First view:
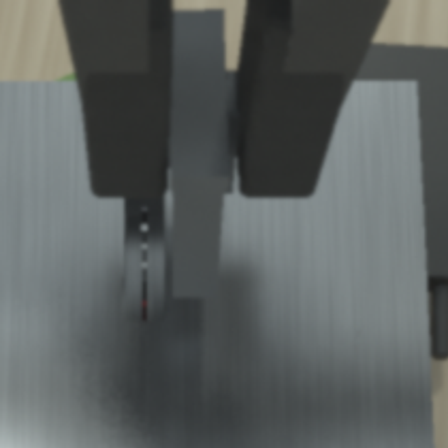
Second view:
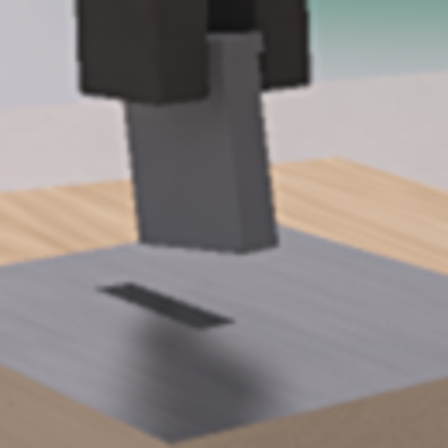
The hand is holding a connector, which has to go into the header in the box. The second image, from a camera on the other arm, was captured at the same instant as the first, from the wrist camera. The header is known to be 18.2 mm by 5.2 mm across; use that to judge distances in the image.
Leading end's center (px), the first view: [193, 231]
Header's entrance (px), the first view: [144, 250]
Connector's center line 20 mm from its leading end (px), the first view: [197, 111]
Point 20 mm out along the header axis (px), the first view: [143, 166]
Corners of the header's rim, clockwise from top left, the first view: [123, 181], [165, 181], [165, 320], [122, 320]
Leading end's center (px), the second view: [207, 246]
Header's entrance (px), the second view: [163, 305]
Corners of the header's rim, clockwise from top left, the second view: [93, 288], [131, 282], [238, 322], [199, 330]
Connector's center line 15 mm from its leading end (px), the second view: [191, 109]
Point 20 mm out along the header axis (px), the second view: [164, 121]
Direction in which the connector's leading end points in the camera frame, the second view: [0.11, 0.99, -0.07]
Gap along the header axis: 5.6 mm
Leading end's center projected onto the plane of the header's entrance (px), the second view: [207, 297]
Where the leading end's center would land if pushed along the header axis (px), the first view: [191, 252]

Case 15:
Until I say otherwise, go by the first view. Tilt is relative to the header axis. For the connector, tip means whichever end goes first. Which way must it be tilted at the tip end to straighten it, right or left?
left

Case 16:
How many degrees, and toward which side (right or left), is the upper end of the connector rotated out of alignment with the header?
2° to the left

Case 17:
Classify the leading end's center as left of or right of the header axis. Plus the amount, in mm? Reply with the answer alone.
Right, 5.8 mm

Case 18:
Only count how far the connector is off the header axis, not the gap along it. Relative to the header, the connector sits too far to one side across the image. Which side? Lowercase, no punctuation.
right

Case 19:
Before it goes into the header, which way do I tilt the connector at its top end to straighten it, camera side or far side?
Camera side
